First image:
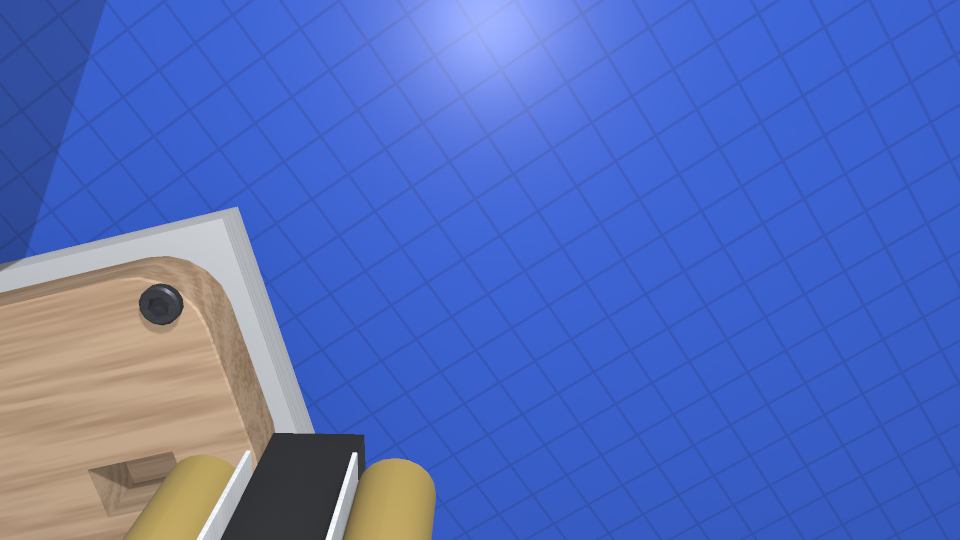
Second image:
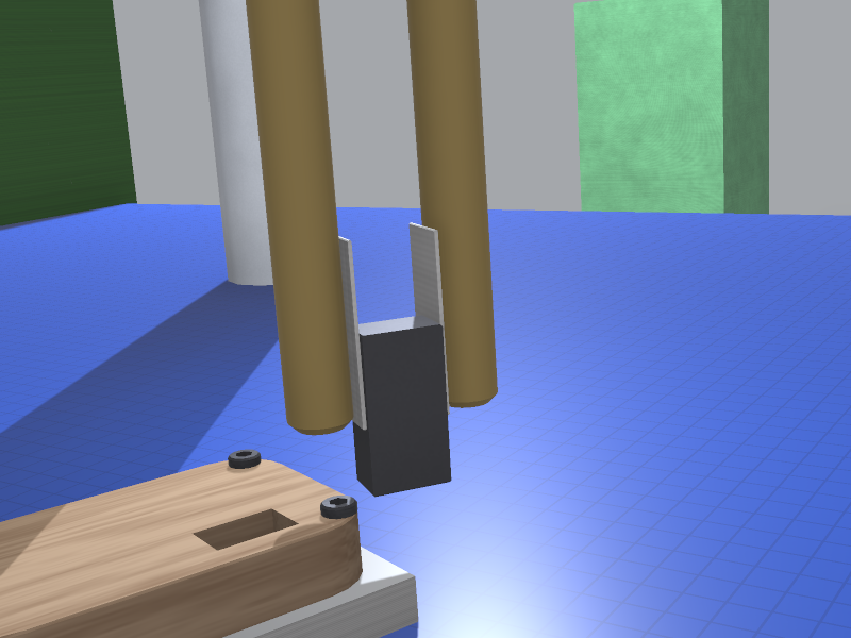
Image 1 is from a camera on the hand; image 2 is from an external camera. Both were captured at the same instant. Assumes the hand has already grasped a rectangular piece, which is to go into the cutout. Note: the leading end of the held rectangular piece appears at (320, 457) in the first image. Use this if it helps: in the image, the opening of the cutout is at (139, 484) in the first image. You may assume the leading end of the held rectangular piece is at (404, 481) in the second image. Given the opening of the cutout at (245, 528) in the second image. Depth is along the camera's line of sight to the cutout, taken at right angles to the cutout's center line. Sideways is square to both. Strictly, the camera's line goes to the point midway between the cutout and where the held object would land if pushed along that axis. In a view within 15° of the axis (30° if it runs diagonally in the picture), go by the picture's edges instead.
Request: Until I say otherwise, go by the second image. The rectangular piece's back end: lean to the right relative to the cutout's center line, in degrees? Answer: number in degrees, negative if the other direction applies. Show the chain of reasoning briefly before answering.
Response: Leading end at (404, 481)
30 mm back along its center line: (393, 327)
If it were straight, that would be at (392, 327)
The difference has a component of 1.1 px to the right
At about 5.45 px/mm, that's 1.1 / 5.45 = 0.2 mm
Its back end leans asin(0.2 / 30) = 0° that way
=> 0
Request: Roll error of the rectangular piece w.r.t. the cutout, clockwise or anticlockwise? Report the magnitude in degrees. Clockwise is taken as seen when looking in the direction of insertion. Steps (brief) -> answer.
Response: Across its leading end, its midline runs from (365, 489) to (441, 474)
Matched to the cutout, that would run from (369, 492) to (436, 471)
So it's rolled about 15° clockwise
=> clockwise, 15°
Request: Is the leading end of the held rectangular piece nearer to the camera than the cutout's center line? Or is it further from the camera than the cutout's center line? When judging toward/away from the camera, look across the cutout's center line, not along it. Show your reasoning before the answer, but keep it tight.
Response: The second image: leading end at (404, 481), cutout at (245, 528)
The first image: leading end at (320, 457), cutout at (139, 484)
Let g be the gap along the axis, d the offset away from the second image's camera, and s the offset to the right in the second image
s ≈ 29.2 mm
In the second image it looks 4.7 mm out along the axis: 0.93 g + 0.37 d - 0.03 s = 4.7
In the first image it looks -18.5 mm out along the axis: 0.63 g - 0.72 d - 0.29 s = -18.5
Solving: g = 0.3 mm, d = 14.2 mm
=> further
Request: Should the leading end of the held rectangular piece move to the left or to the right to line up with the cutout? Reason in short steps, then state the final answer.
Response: Leading end at (404, 481), cutout at (245, 528)
Gap along the axis ≈ 0.2 mm
Pushed straight in, it lands at (404, 482)
Its miss has a component of 161.6 px to the right
Scale that way ≈ 5.53 px/mm
Offset = 161.6 / 5.53 = 29.2 mm
=> left
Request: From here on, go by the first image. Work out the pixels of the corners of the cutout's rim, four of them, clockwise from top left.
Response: (87, 469), (172, 451), (192, 499), (108, 517)
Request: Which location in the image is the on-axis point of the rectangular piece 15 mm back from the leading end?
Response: (301, 510)
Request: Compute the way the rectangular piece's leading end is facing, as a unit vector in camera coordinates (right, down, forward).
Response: [0.01, -0.30, 0.95]
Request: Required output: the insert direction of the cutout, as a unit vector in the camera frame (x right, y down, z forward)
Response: [0.01, -0.30, 0.96]
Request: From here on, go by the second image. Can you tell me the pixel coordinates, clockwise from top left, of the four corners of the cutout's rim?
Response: (192, 533), (271, 508), (299, 523), (217, 550)
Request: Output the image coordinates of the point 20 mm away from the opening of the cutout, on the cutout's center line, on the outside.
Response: (233, 419)
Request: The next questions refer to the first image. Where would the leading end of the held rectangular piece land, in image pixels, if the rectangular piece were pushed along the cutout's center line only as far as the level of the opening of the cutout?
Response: (320, 456)
